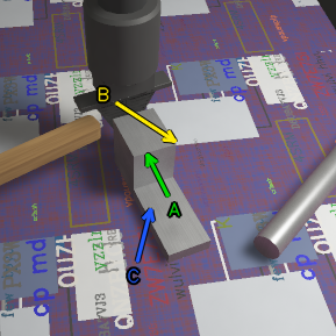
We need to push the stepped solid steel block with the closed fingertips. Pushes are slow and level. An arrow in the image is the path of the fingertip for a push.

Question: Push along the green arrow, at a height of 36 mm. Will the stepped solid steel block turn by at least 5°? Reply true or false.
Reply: false
